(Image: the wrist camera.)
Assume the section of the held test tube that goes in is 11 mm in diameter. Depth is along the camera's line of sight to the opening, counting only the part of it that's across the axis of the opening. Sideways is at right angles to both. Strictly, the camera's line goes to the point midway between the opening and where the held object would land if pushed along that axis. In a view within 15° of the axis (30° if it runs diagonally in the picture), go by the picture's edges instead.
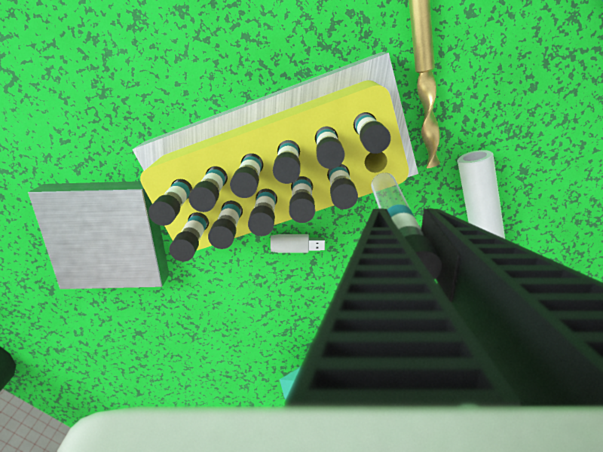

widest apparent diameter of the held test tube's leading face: 23 px
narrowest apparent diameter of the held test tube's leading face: 20 px
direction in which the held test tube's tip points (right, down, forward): [0.00, -0.49, 0.87]
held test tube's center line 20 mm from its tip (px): (391, 203)
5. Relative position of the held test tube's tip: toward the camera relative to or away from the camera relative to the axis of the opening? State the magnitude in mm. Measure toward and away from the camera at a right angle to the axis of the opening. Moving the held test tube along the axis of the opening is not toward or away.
6.2 mm toward
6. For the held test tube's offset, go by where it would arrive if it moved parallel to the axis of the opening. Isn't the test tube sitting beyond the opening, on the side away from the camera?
No
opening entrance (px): (375, 161)
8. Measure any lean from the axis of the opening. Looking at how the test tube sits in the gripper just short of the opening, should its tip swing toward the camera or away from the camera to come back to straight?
Its tip should swing 4° away from the camera.
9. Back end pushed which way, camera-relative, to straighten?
Toward the camera.
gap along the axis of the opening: 49.5 mm
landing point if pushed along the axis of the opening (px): (366, 154)
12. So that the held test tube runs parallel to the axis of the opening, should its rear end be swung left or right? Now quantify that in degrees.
3° right
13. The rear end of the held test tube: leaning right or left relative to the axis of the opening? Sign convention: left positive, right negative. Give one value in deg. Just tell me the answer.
+3
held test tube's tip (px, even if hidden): (383, 183)
